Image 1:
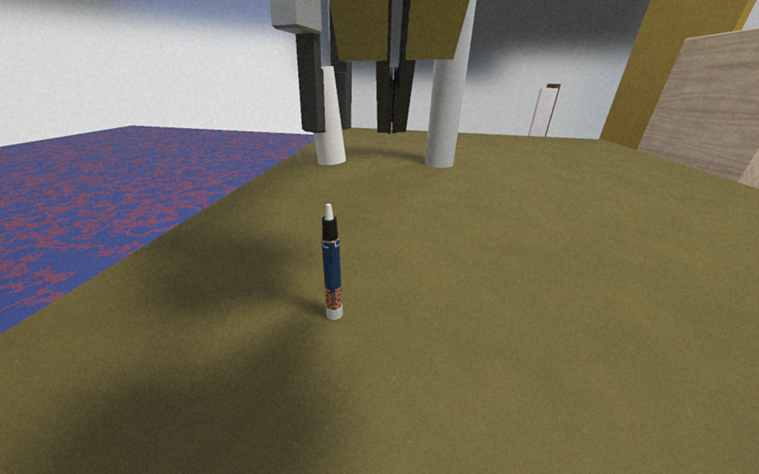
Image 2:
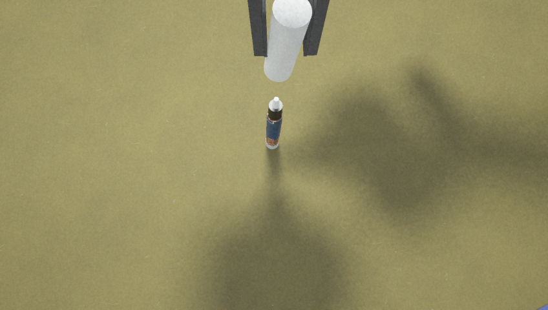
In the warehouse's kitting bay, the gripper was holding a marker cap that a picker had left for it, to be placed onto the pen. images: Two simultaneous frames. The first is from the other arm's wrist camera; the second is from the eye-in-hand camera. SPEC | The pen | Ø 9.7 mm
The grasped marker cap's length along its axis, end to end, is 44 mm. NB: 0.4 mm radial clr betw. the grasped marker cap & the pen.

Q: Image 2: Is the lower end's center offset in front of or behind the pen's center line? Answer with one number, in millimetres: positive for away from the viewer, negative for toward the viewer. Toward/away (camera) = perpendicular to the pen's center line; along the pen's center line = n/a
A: 3.9
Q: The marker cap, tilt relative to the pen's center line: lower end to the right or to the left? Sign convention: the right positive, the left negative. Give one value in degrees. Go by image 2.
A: -4
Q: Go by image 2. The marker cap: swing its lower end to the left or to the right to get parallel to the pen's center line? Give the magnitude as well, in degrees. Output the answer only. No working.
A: Right, 4°
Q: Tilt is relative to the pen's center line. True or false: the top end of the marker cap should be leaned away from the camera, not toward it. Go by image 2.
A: True
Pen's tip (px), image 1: (328, 204)
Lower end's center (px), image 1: (332, 161)
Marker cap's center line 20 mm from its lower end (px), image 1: (325, 122)
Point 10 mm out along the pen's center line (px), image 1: (327, 188)
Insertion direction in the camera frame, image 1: [-0.03, 0.88, 0.48]
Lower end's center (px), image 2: (277, 69)
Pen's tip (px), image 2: (276, 99)
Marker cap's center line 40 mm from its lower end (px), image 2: (290, 16)
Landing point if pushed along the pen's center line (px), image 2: (275, 93)
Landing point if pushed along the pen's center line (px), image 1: (334, 205)
